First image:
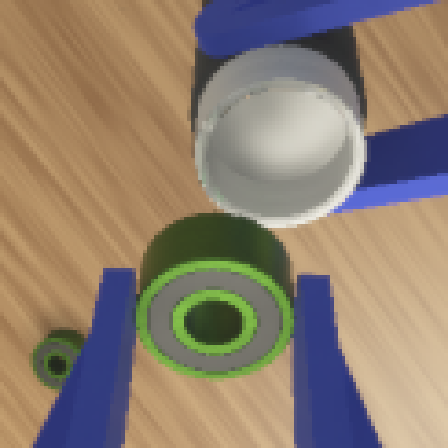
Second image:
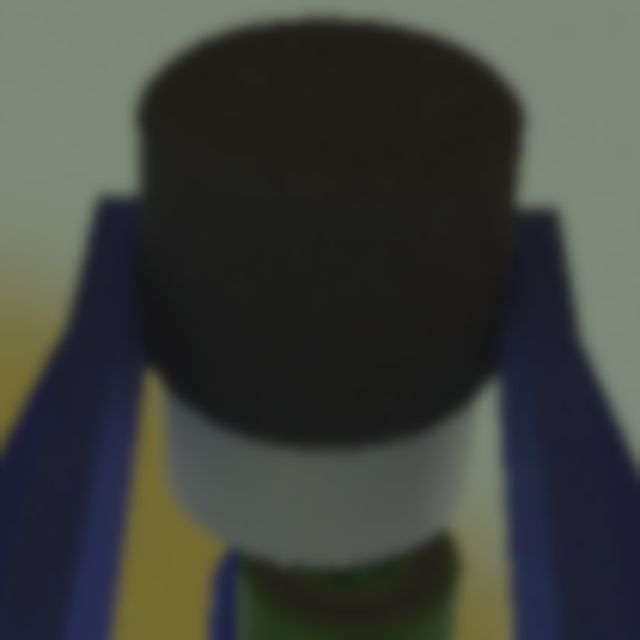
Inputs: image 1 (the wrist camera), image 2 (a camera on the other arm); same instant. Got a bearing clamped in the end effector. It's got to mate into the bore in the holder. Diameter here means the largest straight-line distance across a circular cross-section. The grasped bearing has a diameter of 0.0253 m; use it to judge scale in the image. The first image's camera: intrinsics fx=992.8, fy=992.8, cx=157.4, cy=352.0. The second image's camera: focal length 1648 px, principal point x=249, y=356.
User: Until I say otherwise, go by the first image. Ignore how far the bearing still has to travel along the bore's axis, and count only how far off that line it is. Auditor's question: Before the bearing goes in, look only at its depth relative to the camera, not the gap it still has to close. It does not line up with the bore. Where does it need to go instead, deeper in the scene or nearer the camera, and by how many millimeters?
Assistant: Nearer the camera, 8 mm
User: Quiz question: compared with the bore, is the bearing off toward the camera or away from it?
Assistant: Away from it
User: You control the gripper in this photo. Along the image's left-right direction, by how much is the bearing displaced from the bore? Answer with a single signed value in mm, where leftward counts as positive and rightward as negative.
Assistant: +11 mm
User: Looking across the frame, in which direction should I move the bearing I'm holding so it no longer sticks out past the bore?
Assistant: To the right.
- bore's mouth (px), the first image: x=279, y=158
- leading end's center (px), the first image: x=215, y=275
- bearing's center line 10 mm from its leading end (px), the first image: x=214, y=314
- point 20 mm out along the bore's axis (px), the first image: x=281, y=224
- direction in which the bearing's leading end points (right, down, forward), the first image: [0.07, -0.67, 0.73]
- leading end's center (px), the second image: x=349, y=557
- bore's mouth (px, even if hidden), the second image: x=318, y=464
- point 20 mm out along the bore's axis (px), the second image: x=313, y=614
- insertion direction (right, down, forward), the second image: [0.00, -0.82, -0.57]
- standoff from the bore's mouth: 23 mm
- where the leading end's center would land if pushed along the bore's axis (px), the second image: x=357, y=388
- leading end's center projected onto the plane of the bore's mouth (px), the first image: x=219, y=197
